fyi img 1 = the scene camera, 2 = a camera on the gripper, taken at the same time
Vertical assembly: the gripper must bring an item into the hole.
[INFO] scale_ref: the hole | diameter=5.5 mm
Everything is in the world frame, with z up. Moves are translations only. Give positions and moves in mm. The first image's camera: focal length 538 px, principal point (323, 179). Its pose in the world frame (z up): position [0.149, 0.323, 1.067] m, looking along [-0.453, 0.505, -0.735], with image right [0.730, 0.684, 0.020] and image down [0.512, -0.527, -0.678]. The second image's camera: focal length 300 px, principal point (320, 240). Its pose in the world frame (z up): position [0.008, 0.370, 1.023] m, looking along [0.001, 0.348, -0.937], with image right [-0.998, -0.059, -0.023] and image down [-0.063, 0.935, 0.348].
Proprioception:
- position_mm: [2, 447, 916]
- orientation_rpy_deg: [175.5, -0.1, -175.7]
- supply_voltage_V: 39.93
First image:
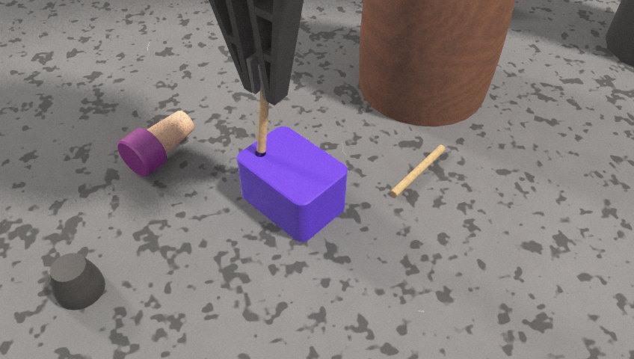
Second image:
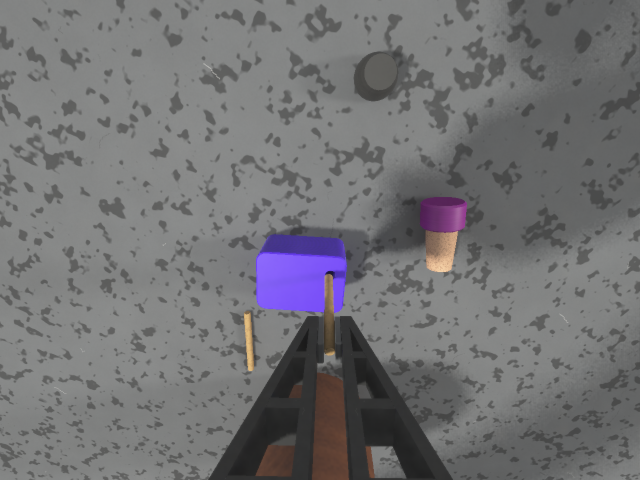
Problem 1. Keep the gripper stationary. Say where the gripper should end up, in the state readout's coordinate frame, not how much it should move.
[2, 447, 916]
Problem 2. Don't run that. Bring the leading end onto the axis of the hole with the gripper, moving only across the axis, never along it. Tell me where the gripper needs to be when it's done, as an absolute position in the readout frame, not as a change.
[1, 447, 916]
